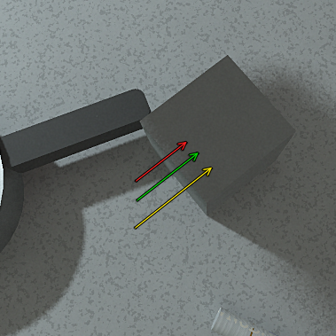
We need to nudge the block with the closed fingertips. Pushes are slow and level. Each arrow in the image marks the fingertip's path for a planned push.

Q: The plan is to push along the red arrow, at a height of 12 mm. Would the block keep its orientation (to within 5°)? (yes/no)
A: no

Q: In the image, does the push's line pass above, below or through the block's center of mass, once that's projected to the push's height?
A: Above it

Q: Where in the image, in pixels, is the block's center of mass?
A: [216, 143]

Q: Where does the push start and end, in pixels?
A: From [136, 180] to [185, 142]
